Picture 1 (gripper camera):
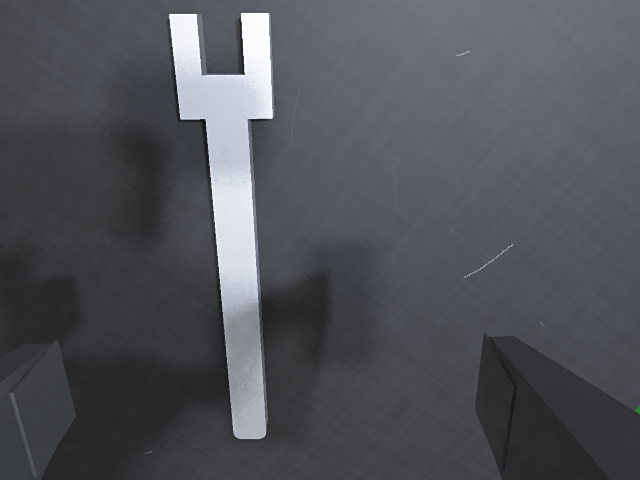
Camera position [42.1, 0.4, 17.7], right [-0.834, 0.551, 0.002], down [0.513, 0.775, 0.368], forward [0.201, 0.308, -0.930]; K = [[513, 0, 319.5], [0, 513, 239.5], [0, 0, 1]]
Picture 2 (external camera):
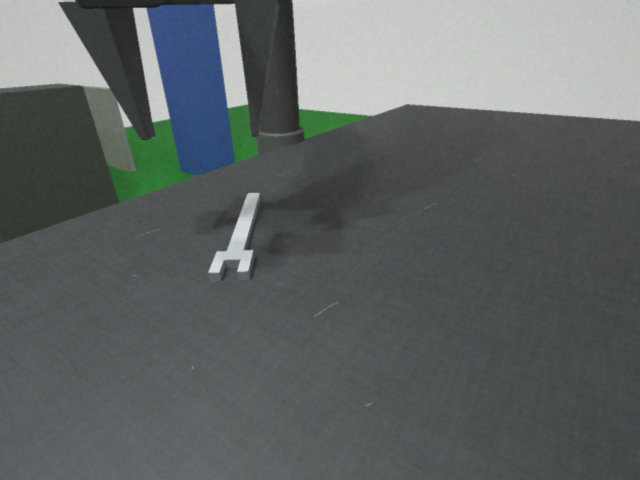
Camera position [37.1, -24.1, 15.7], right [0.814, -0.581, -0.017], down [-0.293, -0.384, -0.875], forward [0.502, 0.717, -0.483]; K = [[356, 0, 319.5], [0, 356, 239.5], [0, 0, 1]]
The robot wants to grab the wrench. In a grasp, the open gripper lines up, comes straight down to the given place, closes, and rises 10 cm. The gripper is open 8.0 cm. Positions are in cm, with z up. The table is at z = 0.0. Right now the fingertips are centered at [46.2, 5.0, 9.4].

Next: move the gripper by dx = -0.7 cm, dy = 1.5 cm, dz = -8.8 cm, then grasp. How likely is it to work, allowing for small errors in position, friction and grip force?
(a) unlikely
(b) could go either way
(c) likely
b
